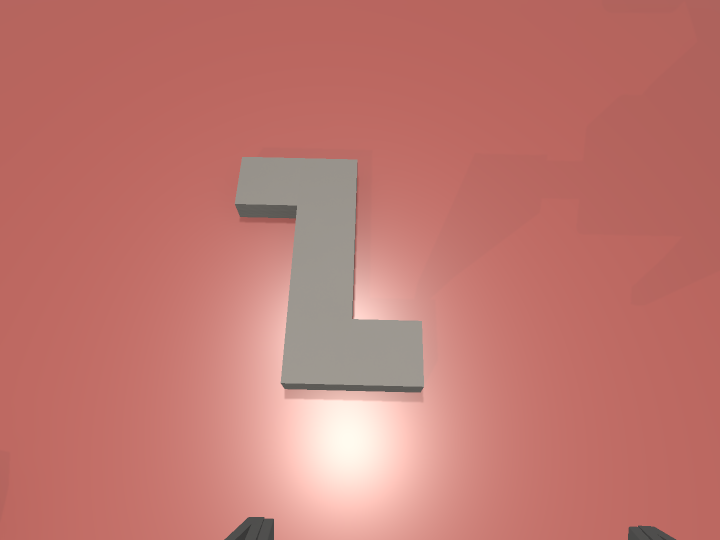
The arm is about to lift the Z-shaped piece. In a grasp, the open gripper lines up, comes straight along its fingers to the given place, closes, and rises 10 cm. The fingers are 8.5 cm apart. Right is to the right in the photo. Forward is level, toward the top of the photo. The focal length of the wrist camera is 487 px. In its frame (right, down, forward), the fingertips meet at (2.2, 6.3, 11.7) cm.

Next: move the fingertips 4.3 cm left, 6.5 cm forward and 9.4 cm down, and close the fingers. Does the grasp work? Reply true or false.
false

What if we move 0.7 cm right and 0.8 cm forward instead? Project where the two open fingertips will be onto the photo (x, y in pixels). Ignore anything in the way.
(303, 494) and (647, 502)
